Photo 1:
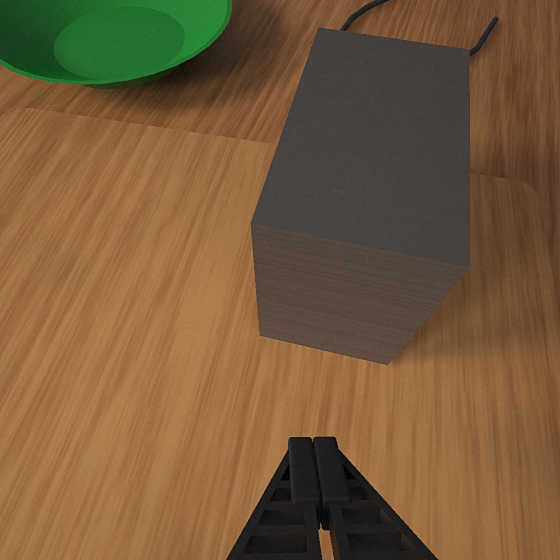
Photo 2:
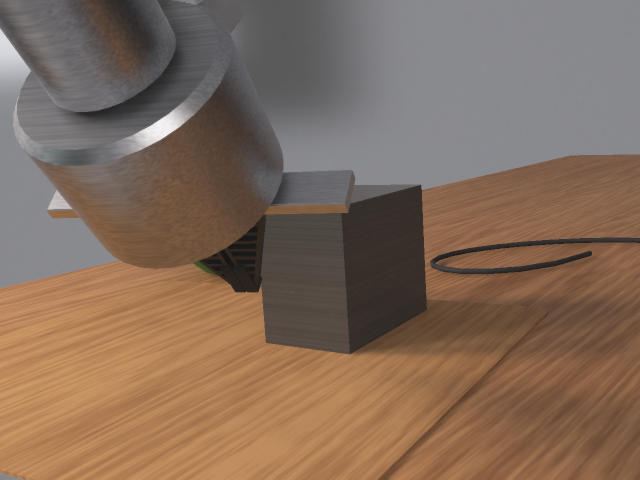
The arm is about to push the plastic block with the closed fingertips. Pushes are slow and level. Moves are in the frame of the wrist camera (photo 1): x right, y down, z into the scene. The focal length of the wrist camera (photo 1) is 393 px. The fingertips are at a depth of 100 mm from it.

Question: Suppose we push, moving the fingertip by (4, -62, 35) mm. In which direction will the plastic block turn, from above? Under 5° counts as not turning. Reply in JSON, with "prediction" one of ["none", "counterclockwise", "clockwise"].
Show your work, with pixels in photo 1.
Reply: The push goes from (311, 450) to (315, 225).
In photo 1, it goes mostly up.
The center of mass is at (354, 205). Projected to the push's height, it's at (357, 195).
The push's line passes left of the center of mass.
Pushing up, left of the center of mass, turns it clockwise.
Answer: {"prediction": "clockwise"}
